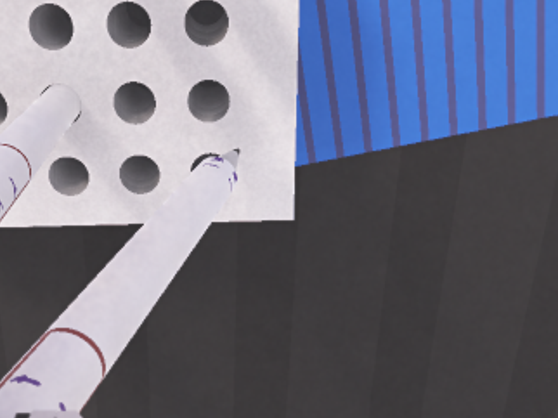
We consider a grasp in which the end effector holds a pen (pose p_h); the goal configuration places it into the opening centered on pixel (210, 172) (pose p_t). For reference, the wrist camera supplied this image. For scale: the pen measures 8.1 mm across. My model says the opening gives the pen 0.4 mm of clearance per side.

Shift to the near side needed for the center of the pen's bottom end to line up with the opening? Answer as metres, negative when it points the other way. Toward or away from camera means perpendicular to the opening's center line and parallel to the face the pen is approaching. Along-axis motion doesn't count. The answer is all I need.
-0.0055
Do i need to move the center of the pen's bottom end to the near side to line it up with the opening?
no
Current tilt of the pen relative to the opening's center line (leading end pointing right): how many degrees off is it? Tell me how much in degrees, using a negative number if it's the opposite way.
15
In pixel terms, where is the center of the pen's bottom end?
(238, 149)
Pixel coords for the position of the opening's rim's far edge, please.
(212, 192)
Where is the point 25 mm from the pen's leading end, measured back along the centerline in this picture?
(208, 187)
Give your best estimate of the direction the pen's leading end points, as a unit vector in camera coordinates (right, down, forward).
[0.25, -0.43, 0.87]
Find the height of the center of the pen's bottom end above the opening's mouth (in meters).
0.0030
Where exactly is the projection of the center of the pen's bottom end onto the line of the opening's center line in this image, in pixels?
(210, 177)
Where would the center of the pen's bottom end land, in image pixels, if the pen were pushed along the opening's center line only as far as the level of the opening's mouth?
(237, 146)
